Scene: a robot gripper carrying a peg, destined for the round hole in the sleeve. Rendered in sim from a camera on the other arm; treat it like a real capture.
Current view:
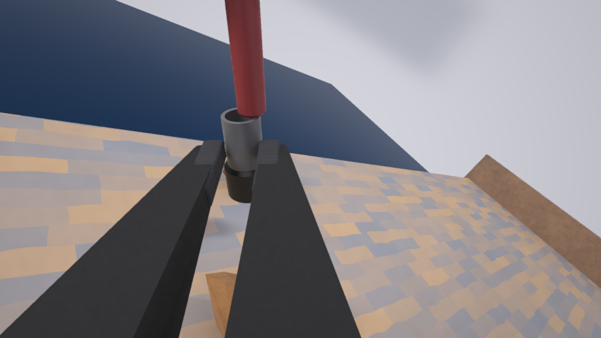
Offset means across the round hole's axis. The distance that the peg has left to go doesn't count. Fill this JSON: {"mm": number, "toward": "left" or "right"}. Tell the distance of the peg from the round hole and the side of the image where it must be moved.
{"mm": 3.7, "toward": "left"}
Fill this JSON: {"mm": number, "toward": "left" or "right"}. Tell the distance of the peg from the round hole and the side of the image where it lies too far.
{"mm": 3.7, "toward": "right"}
